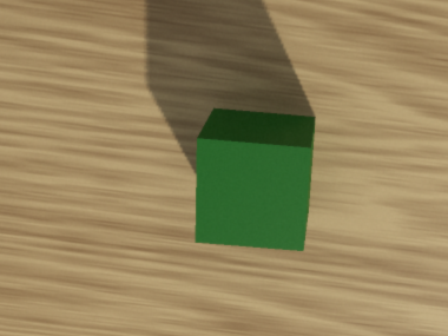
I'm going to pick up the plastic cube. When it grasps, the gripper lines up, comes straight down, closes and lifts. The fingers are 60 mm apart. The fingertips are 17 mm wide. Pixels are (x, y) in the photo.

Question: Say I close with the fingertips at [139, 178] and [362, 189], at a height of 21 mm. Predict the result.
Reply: It's held firmly, and lifts cleanly.
